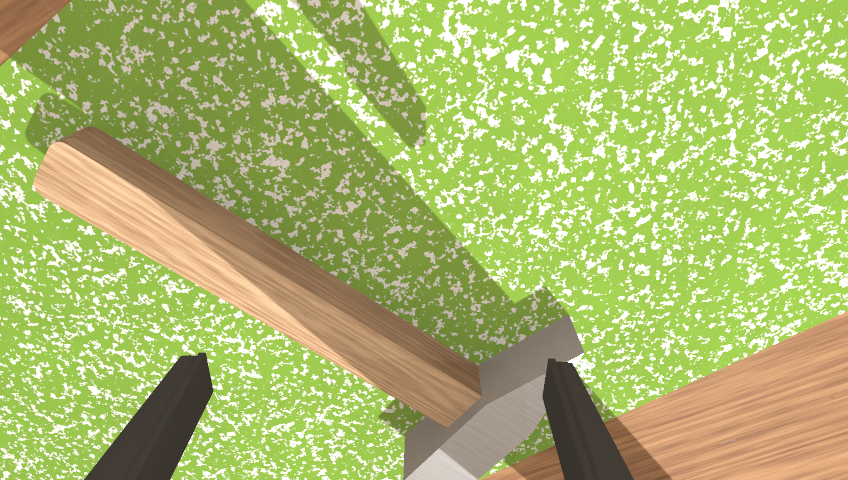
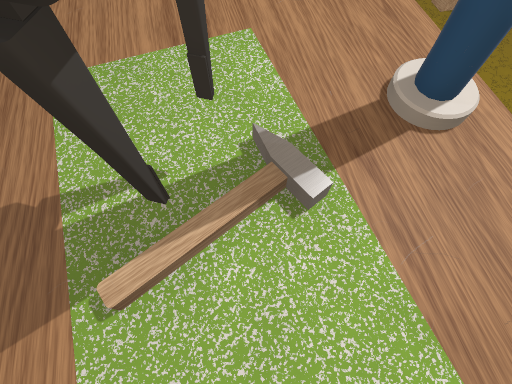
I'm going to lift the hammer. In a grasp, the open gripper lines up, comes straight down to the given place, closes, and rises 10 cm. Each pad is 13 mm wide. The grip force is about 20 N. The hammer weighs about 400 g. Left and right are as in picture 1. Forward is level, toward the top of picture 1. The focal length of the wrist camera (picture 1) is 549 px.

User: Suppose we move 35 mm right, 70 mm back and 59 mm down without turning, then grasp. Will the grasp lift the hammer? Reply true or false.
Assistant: true

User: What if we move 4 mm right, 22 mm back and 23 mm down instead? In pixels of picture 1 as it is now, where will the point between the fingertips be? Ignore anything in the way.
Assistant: (398, 380)

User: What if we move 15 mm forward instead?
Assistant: (375, 328)
